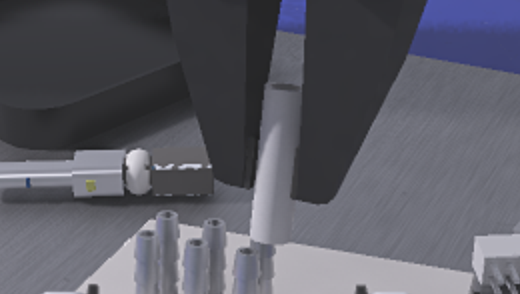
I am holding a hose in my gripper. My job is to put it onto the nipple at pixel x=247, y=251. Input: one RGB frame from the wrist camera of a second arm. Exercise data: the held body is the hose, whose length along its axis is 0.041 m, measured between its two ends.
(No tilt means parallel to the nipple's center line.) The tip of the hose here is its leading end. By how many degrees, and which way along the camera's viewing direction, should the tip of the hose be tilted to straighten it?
4° away from the camera

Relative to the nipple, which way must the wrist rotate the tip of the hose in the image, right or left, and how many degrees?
Right, 3 degrees

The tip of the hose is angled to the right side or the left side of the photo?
It is angled to the left side.

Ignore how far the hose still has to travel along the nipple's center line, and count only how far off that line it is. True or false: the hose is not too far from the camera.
False

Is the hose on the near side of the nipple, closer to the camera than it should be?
No

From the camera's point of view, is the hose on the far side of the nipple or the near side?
The far side

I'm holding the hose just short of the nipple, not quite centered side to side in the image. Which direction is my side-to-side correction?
Leftward.
